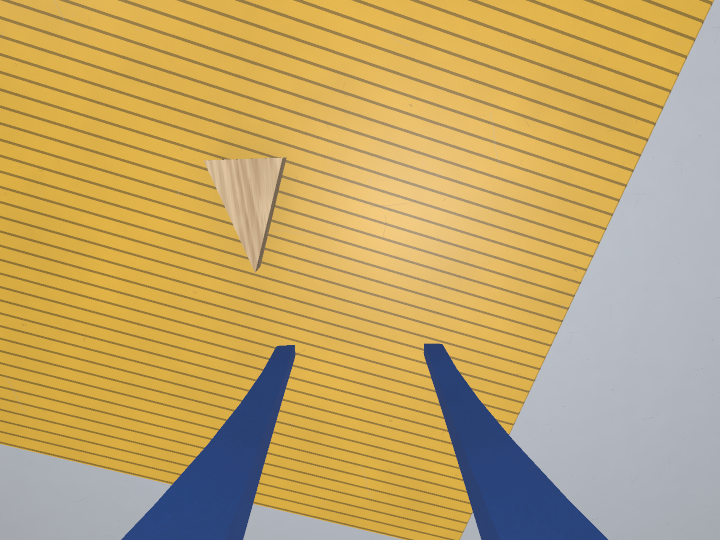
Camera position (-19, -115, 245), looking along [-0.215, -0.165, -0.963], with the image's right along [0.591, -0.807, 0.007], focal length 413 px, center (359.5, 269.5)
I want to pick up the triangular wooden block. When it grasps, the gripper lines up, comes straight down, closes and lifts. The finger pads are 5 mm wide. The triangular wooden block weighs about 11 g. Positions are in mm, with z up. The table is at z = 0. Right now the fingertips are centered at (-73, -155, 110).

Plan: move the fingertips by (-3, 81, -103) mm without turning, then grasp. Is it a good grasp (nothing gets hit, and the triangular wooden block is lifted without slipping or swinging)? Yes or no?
Yes

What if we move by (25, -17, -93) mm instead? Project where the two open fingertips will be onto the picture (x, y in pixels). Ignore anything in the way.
(367, 258) and (448, 257)

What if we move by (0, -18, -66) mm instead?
(342, 310) and (431, 309)

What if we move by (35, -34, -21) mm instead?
(422, 306) and (537, 305)

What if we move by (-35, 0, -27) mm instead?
(260, 379) and (364, 378)

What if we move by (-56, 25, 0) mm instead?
(157, 423) and (279, 422)

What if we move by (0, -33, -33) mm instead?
(368, 355) and (470, 354)

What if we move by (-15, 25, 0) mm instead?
(213, 343) and (343, 341)
